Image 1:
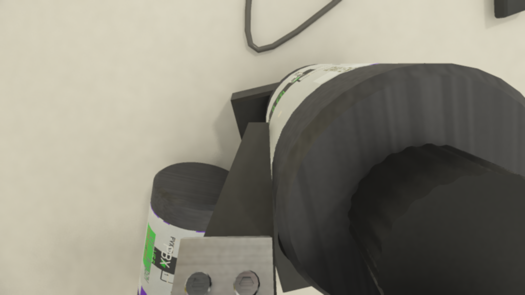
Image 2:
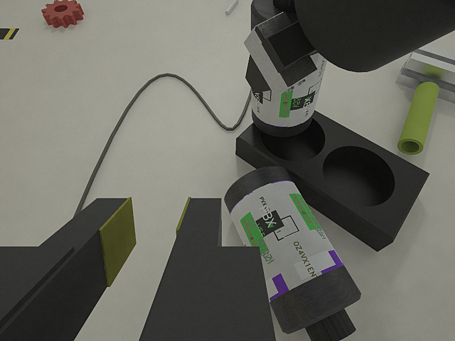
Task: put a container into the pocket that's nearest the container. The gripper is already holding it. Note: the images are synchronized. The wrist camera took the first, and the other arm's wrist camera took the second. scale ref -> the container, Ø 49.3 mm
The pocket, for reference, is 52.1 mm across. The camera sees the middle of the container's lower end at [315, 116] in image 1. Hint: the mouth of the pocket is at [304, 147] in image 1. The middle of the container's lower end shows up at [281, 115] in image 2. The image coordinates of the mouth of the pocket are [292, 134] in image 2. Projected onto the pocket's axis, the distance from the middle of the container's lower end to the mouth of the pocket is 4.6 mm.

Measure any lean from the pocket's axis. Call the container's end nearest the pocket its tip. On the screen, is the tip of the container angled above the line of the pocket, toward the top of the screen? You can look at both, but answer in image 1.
No

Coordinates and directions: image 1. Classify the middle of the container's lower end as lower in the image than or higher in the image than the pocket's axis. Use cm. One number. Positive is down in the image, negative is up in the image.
-1.82

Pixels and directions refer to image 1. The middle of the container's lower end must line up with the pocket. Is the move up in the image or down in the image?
down

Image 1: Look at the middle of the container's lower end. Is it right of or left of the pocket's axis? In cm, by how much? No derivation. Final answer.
0.37 cm right

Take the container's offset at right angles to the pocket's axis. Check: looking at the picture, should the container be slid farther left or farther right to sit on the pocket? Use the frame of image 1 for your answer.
Farther left

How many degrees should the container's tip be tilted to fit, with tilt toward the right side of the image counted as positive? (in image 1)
-3°

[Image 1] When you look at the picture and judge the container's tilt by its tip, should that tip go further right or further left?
The tip should go further left.

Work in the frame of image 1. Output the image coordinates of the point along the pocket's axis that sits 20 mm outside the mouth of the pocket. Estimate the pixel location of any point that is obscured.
[313, 162]

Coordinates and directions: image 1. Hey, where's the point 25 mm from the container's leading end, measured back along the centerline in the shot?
[327, 127]

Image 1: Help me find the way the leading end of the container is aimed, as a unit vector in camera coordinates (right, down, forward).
[-0.02, -0.29, 0.96]

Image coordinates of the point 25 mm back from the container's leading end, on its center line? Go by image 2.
[284, 92]

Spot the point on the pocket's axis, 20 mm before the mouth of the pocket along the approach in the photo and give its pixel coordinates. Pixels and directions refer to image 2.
[297, 117]

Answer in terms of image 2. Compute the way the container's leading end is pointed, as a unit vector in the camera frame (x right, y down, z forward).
[0.07, 0.54, 0.84]

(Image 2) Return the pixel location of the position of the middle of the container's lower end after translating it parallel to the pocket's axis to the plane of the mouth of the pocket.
[280, 119]

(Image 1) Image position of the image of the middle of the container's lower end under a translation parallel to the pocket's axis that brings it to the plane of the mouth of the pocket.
[313, 114]

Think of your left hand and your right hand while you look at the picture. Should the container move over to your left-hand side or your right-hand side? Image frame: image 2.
It should move over to the right-hand side.
